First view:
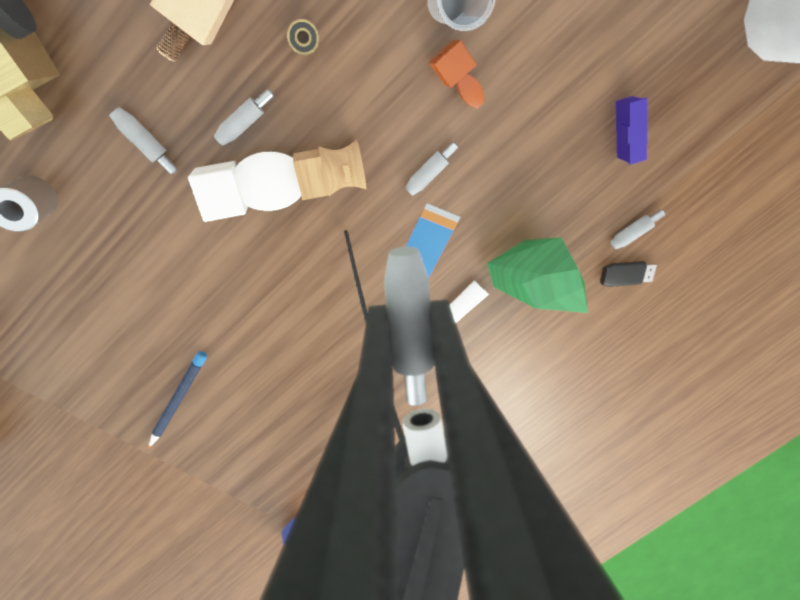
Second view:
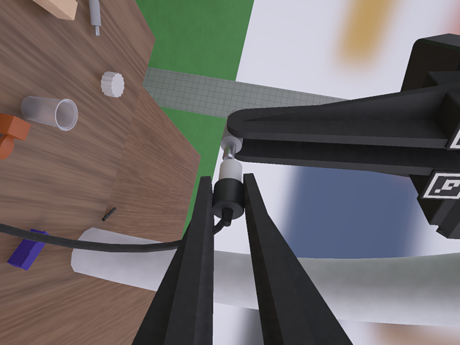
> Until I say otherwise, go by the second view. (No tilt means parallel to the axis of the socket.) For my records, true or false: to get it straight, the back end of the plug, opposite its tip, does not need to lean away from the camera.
True
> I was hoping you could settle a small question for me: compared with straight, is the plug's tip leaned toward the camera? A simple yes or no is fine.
Yes
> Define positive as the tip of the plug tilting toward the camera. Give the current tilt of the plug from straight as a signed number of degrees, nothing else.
4
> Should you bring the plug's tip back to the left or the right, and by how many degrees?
The right, 4°
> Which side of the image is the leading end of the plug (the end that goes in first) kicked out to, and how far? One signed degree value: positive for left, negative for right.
4°
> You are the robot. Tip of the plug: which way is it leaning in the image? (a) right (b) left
b
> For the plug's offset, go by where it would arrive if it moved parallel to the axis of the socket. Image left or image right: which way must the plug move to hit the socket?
Image right
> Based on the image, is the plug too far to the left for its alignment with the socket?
Yes
